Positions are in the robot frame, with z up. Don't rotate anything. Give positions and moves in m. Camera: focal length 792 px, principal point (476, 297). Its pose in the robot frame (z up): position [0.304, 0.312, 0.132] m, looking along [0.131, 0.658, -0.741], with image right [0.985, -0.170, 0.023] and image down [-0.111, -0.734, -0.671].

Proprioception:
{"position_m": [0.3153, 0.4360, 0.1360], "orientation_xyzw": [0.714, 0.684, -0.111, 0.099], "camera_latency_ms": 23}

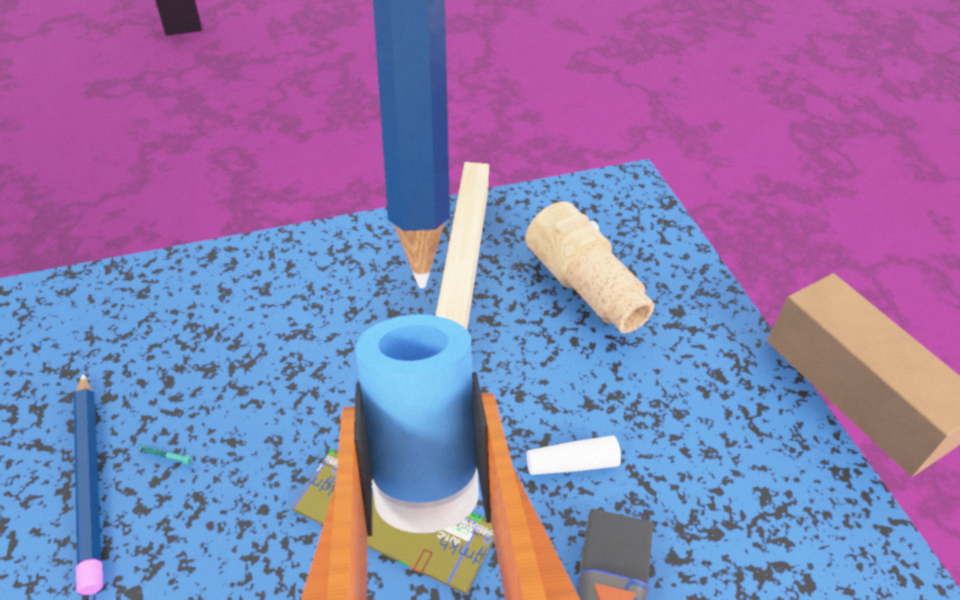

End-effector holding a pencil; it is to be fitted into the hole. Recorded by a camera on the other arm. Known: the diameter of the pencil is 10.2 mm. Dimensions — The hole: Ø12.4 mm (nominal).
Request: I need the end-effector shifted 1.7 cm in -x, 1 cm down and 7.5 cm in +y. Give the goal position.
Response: [0.2983, 0.5110, 0.1260]

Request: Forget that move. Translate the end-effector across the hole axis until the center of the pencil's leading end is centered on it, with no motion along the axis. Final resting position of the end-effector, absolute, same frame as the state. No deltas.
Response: [0.3130, 0.4355, 0.1362]
